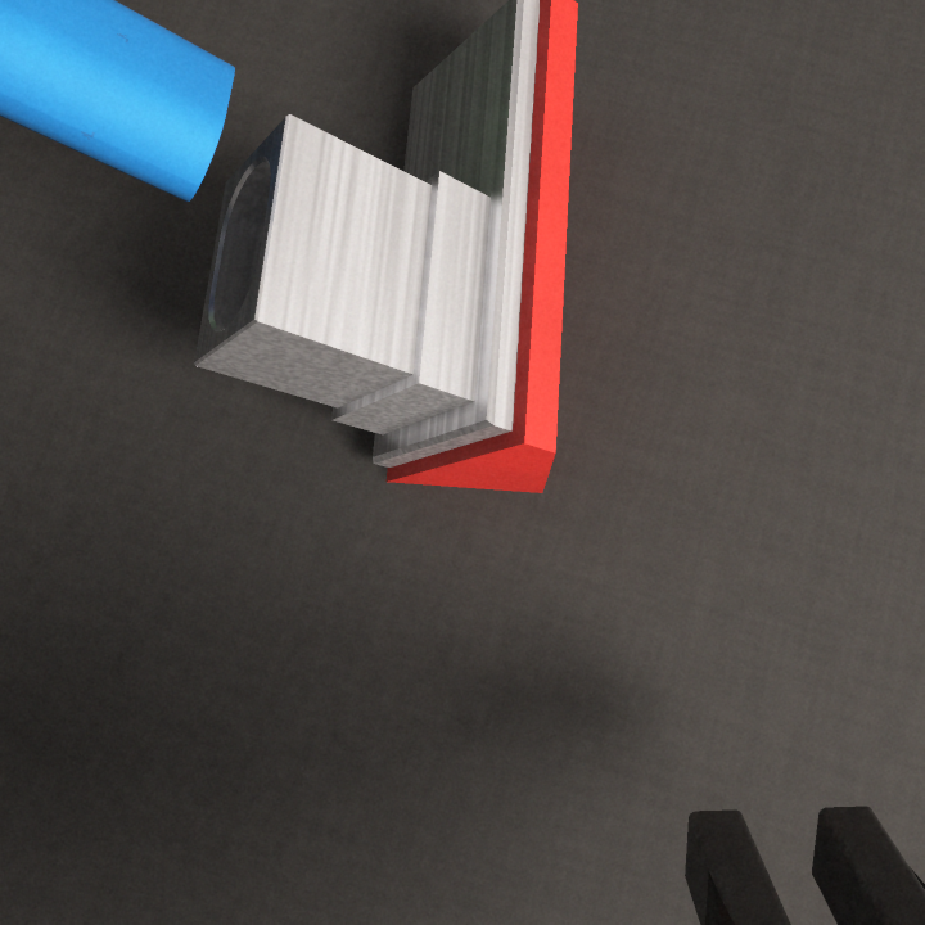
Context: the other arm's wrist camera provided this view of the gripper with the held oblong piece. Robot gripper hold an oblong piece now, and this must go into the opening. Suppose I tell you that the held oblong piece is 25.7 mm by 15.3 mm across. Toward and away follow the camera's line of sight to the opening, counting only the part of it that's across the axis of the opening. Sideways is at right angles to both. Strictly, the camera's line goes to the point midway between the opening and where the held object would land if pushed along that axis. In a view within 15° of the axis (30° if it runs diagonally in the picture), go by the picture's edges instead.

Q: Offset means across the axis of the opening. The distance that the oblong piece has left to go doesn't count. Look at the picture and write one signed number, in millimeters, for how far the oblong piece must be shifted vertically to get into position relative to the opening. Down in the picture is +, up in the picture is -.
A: +14.2 mm
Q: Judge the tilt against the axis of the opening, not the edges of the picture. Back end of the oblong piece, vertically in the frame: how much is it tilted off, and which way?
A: 3°, up
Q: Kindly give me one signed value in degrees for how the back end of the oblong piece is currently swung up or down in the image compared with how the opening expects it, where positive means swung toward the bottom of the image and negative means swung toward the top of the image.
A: -3°
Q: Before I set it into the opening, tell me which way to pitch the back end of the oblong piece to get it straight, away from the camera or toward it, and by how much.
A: Toward the camera by 6°
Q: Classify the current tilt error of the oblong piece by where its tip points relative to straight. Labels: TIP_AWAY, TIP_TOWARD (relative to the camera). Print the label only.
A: TIP_TOWARD
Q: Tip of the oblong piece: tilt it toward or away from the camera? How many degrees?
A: Away, 6°
